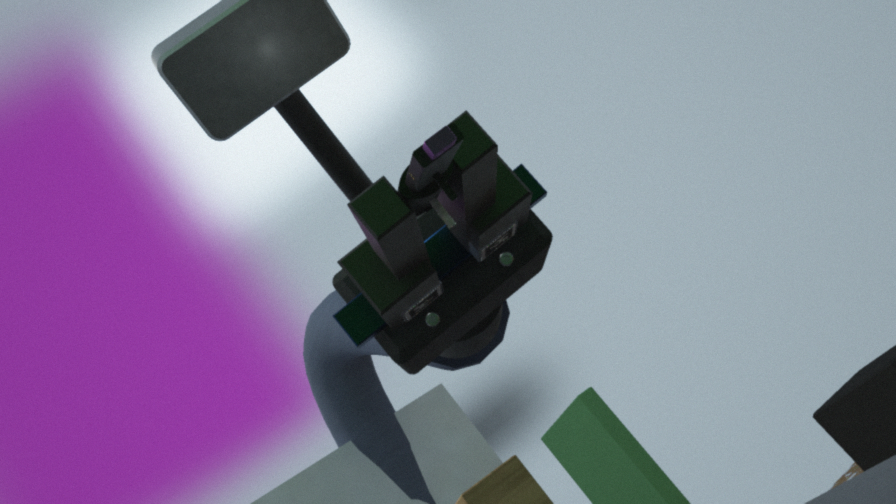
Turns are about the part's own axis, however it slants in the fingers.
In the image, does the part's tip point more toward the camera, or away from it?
Toward
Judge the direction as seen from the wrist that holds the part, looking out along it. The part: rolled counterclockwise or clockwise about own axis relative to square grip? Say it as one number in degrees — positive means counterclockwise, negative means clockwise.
1.5
